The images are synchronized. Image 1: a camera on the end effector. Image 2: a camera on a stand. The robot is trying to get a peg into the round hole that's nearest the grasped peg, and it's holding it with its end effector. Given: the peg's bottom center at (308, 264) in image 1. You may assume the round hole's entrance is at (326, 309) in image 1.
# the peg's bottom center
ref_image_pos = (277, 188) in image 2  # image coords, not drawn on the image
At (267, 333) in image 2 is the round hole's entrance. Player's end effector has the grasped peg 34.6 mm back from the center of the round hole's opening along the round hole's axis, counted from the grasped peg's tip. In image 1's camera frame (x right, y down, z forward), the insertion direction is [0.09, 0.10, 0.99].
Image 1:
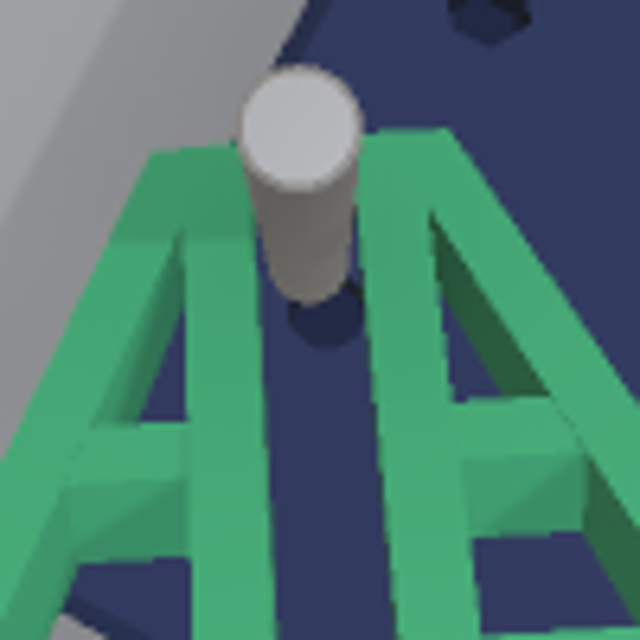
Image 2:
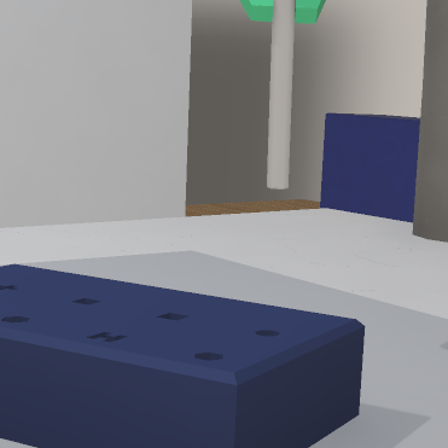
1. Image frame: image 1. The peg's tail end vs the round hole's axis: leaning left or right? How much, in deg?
right, 1 deg
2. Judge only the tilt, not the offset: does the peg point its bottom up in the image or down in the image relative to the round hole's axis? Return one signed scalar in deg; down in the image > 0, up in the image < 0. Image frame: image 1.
0
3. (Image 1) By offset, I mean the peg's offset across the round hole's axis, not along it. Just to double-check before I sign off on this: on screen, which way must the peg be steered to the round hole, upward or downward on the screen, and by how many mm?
Downward, 0.8 mm
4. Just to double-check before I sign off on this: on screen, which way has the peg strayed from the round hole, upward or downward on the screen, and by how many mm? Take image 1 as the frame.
Upward, 0.8 mm
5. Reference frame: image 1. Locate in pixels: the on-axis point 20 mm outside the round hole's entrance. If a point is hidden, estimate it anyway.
(322, 292)
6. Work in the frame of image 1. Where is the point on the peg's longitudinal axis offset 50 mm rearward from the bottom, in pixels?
(301, 174)
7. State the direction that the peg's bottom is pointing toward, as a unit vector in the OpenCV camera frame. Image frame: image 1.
[0.07, 0.11, 0.99]
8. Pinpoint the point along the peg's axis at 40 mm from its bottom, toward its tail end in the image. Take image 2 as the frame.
(283, 8)
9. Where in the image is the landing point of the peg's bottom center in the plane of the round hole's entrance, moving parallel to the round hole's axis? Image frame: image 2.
(270, 334)
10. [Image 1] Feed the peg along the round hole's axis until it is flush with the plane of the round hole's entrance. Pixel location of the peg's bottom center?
(318, 298)
